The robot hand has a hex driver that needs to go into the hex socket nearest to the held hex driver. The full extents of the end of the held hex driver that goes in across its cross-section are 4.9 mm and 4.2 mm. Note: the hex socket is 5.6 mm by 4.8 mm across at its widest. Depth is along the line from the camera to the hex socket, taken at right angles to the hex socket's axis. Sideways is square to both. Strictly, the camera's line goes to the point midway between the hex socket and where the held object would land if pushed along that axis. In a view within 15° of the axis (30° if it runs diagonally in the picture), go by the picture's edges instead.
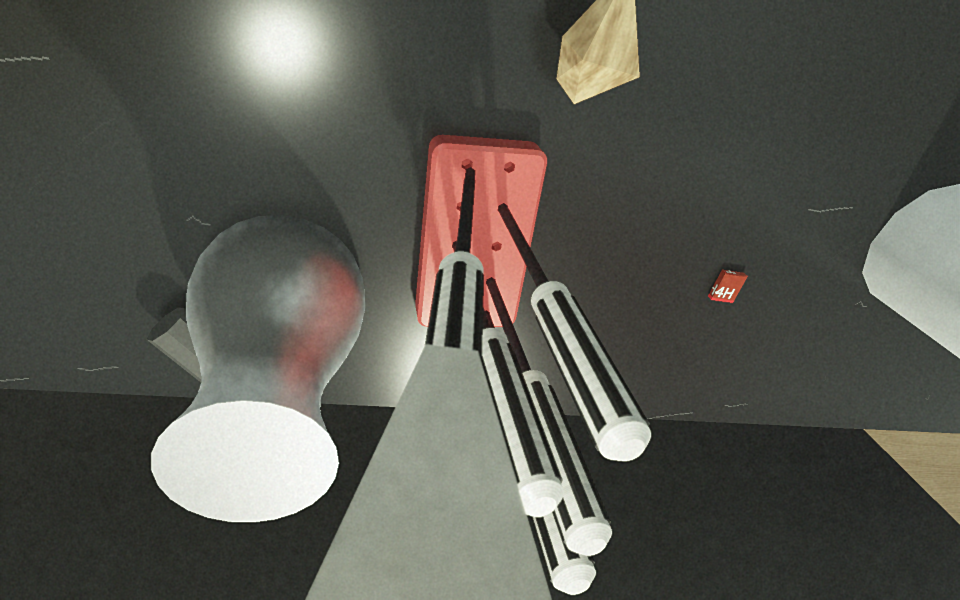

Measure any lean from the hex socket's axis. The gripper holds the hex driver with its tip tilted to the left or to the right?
The tip is tilted to the right.
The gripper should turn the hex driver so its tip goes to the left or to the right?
So the tip goes to the left.
